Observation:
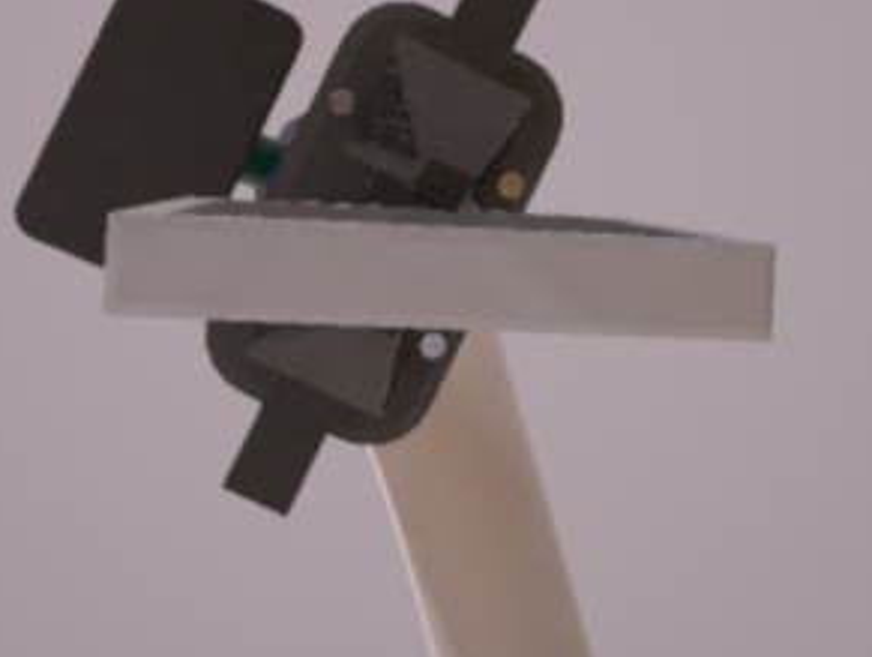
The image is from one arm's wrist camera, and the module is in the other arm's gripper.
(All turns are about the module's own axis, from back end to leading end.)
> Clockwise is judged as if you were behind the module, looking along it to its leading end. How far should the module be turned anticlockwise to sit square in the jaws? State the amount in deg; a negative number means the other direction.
23.2
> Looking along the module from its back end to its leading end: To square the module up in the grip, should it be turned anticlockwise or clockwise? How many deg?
23.2° anticlockwise
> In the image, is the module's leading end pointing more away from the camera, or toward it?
Toward
